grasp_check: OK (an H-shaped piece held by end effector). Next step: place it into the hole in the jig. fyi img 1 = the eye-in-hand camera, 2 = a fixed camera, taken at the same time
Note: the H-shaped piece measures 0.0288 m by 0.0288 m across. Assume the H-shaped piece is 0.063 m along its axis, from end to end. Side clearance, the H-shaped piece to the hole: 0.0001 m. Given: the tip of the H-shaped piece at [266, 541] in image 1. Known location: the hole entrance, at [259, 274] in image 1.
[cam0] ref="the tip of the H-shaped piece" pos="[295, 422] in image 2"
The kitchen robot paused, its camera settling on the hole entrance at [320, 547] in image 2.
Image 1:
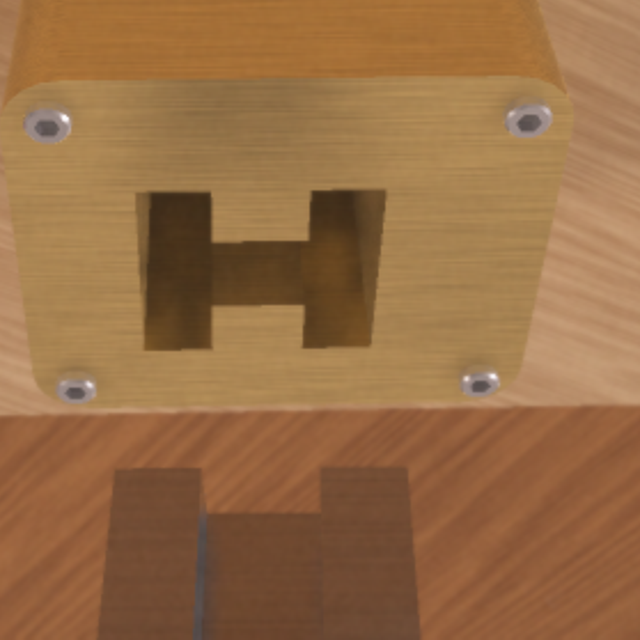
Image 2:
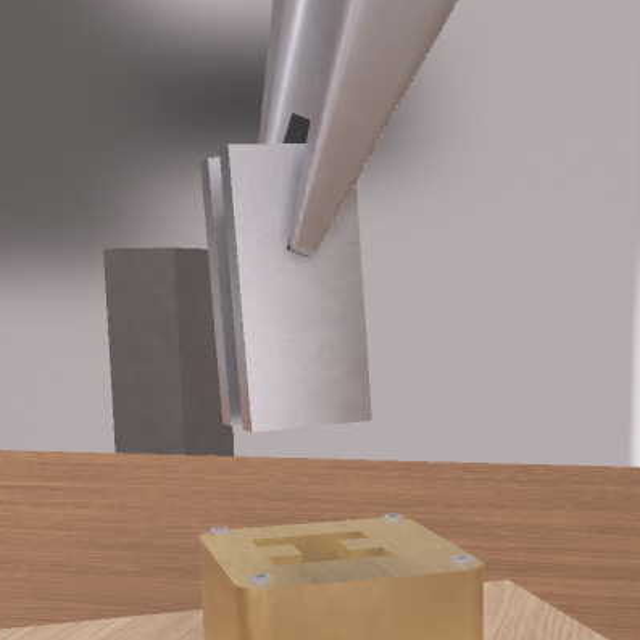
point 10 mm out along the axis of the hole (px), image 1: [262, 342]
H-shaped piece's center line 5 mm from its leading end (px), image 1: [265, 589]
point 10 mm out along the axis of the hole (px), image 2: [319, 507]
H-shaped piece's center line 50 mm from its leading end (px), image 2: [278, 209]
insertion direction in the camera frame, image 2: [0.01, 0.98, 0.19]
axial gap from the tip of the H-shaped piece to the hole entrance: 31.1 mm
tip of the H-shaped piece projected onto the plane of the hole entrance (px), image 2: [299, 548]
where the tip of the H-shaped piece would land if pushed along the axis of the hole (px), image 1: [256, 302]

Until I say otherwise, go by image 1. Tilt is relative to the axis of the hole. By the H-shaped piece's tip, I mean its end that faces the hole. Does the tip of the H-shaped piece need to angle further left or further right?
Further left

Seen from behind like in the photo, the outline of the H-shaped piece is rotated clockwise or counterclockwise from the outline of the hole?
counterclockwise

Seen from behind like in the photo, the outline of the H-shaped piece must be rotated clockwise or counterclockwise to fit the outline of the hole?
clockwise

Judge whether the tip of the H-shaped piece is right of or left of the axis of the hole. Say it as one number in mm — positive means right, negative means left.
-0.5

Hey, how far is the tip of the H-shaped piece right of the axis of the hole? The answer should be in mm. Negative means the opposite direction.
-0.5

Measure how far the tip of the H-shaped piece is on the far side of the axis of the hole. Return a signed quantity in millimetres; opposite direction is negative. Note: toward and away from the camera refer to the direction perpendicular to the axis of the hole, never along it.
5.3

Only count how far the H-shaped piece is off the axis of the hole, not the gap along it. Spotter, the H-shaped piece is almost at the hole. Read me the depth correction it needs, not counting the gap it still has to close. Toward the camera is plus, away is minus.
+5.3 mm

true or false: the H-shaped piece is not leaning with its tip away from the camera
true

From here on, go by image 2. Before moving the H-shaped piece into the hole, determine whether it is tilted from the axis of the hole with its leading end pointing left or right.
right
